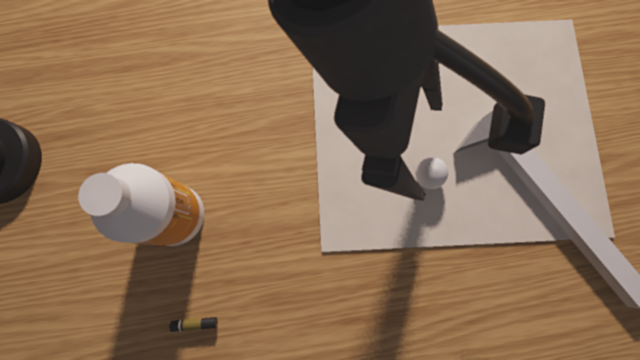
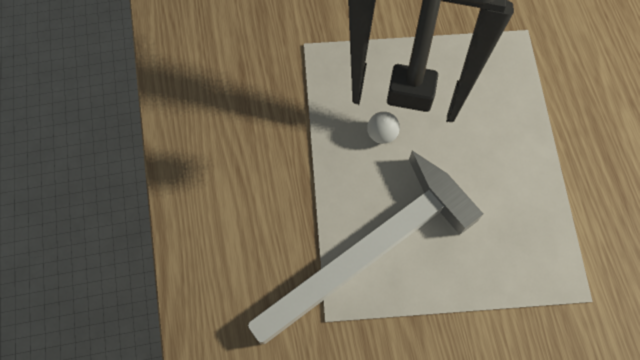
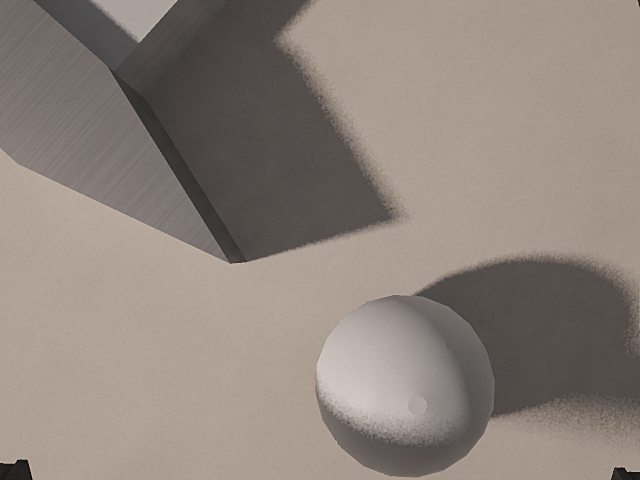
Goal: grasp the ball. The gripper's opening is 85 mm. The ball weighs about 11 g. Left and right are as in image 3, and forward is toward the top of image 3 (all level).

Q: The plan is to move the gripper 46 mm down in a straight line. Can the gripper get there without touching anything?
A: No.
